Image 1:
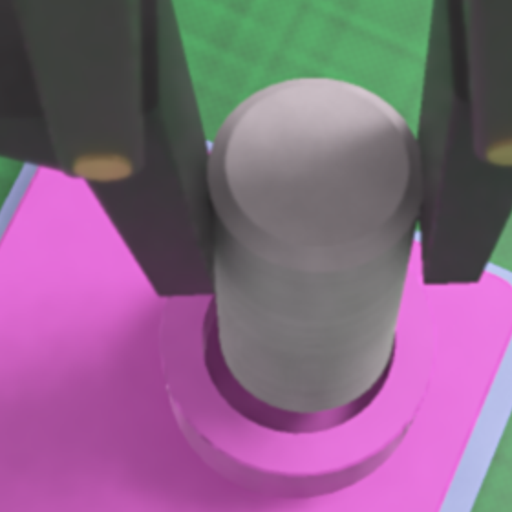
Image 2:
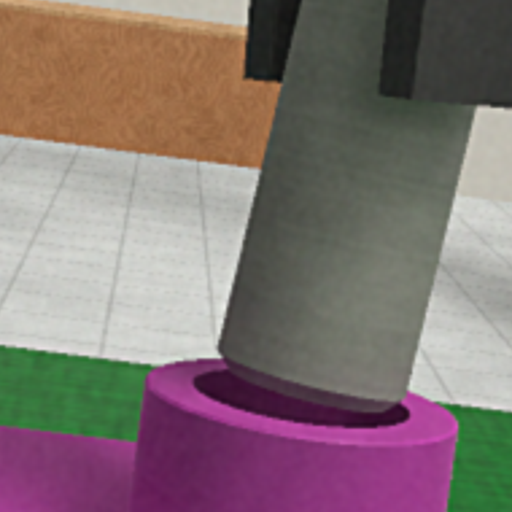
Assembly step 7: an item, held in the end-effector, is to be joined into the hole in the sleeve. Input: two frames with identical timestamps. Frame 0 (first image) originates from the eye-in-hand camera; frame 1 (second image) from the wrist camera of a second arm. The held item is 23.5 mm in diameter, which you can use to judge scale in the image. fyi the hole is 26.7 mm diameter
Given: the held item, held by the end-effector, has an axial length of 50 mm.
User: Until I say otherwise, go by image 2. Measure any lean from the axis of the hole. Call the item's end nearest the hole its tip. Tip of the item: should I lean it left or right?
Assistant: Right.
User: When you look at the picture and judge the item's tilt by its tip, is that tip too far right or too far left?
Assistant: The tip is too far left.
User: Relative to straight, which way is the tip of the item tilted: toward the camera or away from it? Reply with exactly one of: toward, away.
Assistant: toward
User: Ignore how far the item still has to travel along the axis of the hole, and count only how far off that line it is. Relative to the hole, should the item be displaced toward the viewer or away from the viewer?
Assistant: Away from the viewer
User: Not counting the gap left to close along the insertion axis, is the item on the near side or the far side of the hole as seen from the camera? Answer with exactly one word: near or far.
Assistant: near
